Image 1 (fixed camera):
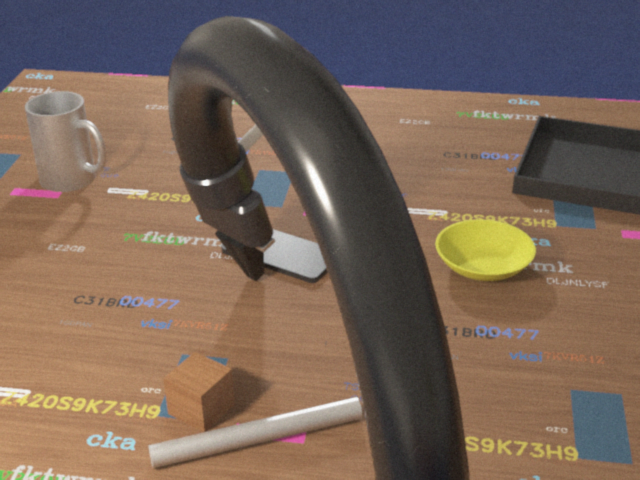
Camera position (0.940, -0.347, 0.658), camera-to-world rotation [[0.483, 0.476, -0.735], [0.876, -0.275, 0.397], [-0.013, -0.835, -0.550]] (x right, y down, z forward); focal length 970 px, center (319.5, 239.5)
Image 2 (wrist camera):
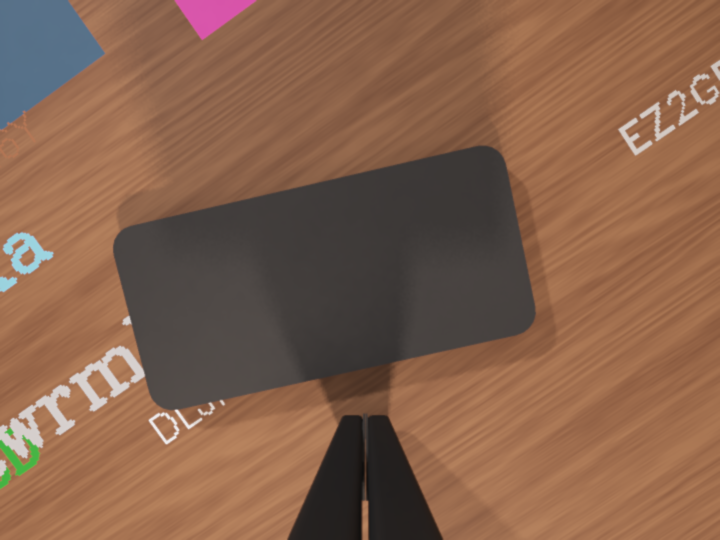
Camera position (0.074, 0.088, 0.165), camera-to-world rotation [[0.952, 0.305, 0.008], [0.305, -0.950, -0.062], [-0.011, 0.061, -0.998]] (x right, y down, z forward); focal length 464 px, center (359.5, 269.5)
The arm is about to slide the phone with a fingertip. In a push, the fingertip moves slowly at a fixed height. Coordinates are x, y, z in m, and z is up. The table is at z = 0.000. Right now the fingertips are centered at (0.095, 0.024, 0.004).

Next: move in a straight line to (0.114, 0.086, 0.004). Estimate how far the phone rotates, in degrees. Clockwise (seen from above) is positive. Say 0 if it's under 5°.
-20
